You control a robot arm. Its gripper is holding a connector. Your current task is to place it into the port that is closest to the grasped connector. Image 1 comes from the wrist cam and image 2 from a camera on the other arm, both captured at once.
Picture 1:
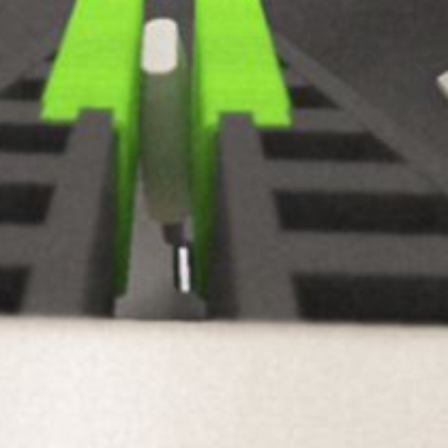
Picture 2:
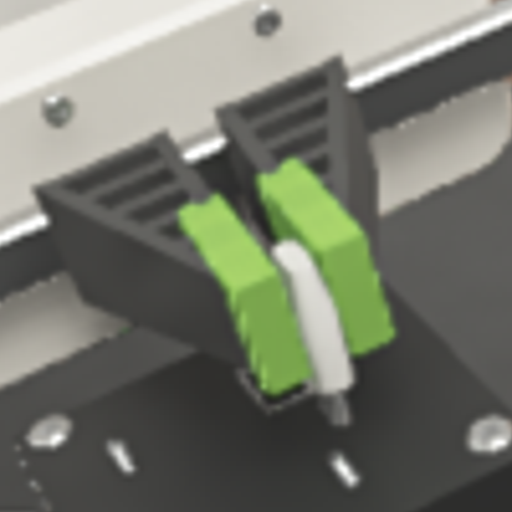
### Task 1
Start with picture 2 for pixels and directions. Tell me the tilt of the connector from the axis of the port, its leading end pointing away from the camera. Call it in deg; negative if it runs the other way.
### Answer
-5.6
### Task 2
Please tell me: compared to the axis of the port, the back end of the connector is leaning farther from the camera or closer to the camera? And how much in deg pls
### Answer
5.6 degrees farther
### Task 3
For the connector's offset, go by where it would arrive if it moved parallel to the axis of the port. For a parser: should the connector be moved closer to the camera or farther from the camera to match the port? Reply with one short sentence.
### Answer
It should be moved closer to the camera.
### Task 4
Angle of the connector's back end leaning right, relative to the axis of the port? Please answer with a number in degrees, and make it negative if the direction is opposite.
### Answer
3.0
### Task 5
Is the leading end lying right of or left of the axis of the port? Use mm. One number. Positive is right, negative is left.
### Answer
1.3
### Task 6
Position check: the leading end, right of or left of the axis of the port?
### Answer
Right
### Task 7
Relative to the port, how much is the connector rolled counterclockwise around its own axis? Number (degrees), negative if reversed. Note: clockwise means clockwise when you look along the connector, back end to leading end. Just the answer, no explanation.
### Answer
-2.1
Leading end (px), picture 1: (173,217)
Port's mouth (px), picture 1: (184,264)
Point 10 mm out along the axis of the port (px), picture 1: (186,204)
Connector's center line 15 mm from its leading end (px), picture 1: (166,123)
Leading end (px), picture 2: (335,413)
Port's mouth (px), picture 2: (343,466)
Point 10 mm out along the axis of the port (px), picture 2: (325,413)
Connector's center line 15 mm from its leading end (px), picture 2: (310,323)
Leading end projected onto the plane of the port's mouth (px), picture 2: (351,459)
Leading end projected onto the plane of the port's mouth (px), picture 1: (172,269)
